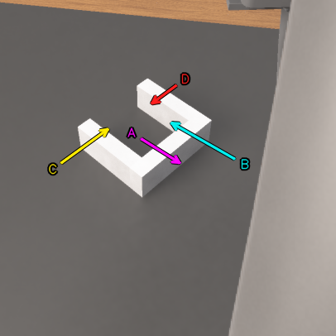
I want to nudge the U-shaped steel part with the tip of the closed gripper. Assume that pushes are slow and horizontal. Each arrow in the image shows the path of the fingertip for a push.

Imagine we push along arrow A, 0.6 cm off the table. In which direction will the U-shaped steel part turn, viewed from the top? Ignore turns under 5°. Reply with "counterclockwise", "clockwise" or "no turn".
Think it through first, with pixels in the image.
The push goes from (141, 139) to (179, 162).
In the image, it goes mostly right.
The center of mass is at (152, 139). Projected to the push's height, it's at (152, 146).
The push's line passes through the center of mass.
Pushing right, through the center of mass, slides it with almost no turn.
Answer: no turn
